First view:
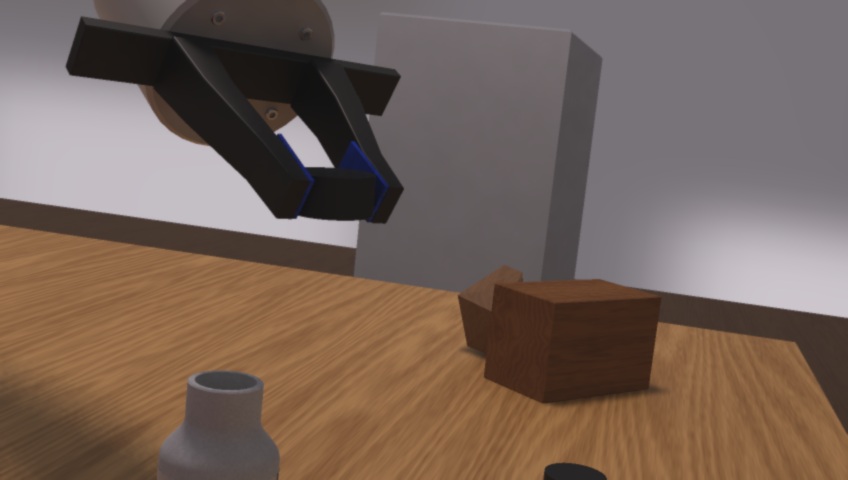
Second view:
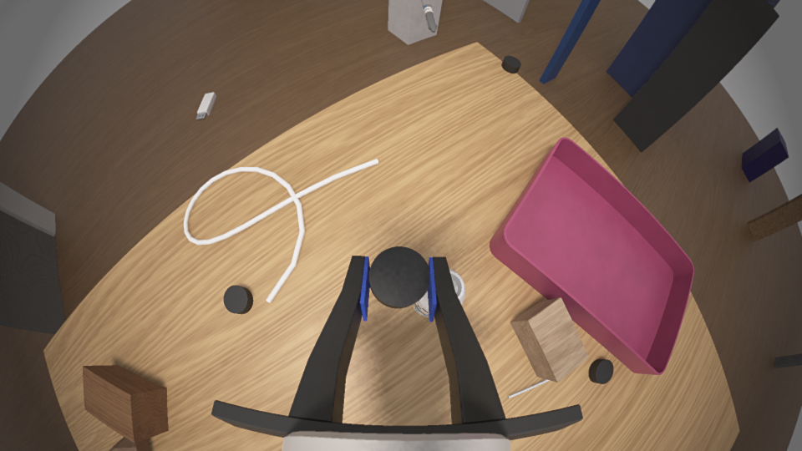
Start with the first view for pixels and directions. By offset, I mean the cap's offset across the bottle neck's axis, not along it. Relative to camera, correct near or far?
Near
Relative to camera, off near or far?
Far
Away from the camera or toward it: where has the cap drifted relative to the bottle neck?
Away from it
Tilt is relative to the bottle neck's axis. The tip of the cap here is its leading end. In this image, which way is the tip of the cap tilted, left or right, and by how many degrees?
Right, 2 degrees
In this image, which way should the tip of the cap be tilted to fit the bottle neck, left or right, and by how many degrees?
Left, 2 degrees
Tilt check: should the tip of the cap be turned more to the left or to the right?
left
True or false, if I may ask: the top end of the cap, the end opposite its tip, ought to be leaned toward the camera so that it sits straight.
False
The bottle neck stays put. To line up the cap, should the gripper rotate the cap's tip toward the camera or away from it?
Rotate the tip 2° toward the camera.
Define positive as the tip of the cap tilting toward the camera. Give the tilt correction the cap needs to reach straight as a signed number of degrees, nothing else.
2
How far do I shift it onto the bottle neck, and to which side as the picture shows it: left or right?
26.5 mm to the left
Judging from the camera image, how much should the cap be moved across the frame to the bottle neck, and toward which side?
26.5 mm toward the left
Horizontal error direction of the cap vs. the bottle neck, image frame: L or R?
R
